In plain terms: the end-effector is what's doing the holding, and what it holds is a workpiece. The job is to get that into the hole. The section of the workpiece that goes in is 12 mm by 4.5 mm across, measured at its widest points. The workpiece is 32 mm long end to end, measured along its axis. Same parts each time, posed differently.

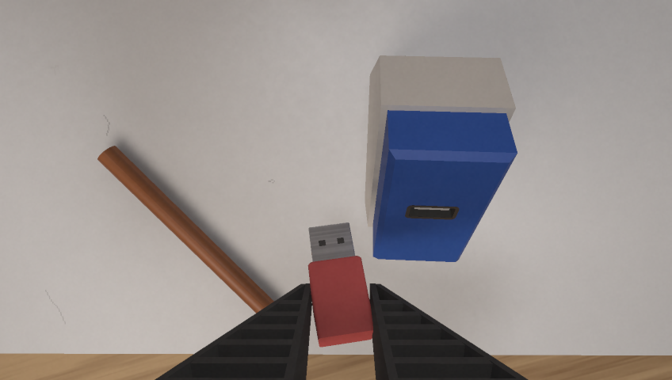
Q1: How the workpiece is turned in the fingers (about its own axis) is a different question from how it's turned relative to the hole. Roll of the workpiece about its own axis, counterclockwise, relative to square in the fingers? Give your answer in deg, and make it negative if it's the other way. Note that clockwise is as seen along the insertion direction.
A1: 0
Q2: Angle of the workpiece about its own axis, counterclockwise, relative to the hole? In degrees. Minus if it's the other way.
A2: 0
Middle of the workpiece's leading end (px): x=328, y=228

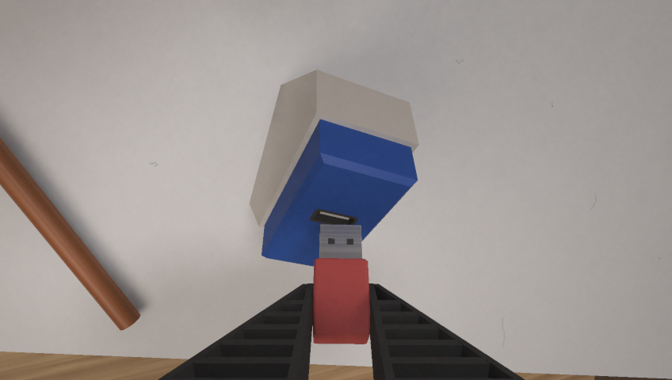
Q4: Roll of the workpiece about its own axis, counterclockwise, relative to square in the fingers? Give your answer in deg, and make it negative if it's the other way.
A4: -2
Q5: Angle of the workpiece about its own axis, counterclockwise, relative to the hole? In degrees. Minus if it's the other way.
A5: +22
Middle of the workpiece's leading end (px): x=340, y=227

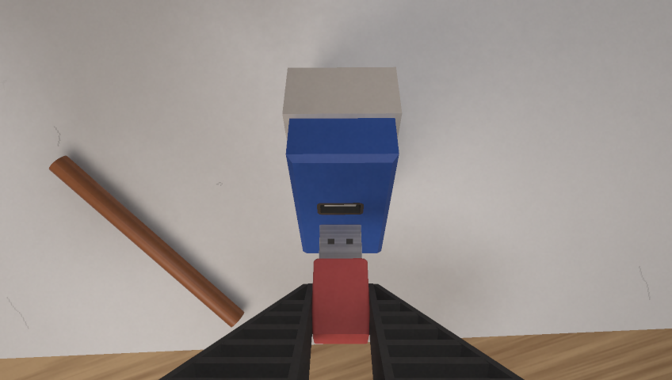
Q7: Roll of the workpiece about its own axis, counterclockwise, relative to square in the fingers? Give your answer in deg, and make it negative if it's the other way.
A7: 0
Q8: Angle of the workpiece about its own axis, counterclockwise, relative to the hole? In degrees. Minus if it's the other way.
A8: 0
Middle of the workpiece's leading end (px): x=340, y=227

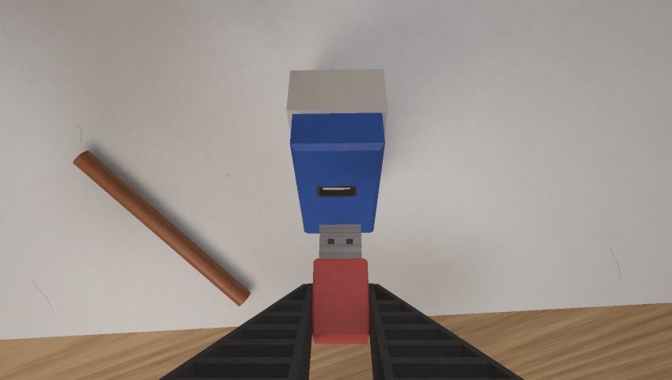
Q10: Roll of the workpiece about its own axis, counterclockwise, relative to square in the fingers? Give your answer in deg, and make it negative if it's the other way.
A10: 0
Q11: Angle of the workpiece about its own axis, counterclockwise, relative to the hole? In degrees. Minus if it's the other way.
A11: 0
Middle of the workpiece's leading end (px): x=340, y=227

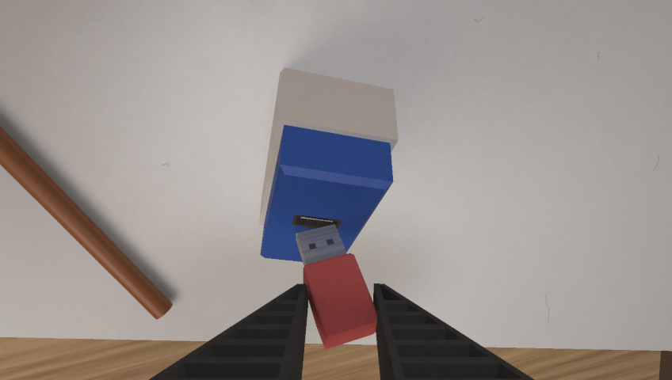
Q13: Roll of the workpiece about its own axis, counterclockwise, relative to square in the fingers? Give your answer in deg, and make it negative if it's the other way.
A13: -5
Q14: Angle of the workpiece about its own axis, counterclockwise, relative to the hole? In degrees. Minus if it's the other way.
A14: +9
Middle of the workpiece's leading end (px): x=315, y=232

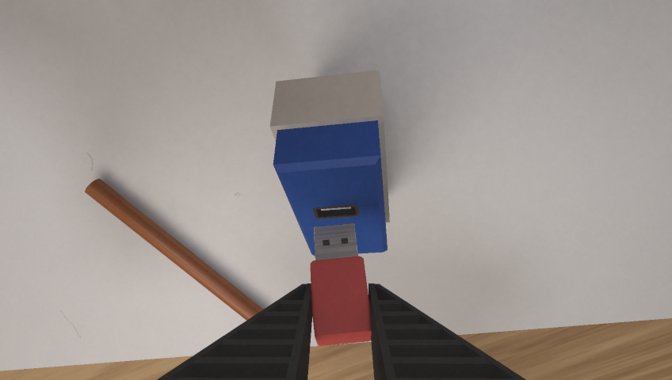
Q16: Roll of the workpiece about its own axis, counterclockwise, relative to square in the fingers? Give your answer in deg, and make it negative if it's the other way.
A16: +3
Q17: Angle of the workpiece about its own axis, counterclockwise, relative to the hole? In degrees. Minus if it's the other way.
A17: -5
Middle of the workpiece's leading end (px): x=334, y=228

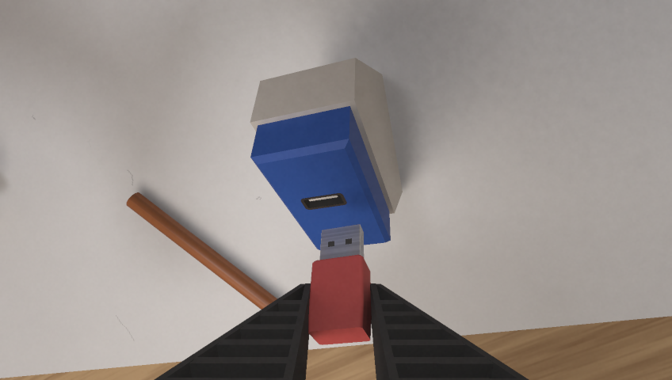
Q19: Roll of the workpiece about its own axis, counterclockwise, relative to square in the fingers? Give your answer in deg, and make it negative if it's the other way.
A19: +17
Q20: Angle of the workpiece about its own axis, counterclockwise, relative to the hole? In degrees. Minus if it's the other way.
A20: 0
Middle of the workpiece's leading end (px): x=342, y=230

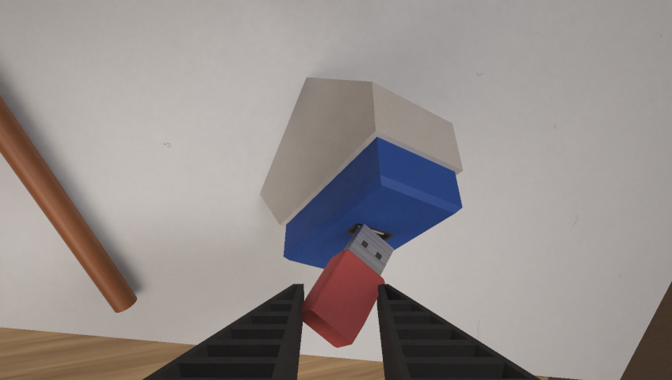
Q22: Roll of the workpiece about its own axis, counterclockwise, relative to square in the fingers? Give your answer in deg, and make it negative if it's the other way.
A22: -32
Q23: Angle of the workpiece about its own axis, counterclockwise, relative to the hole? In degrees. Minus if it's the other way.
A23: +3
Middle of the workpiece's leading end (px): x=375, y=238
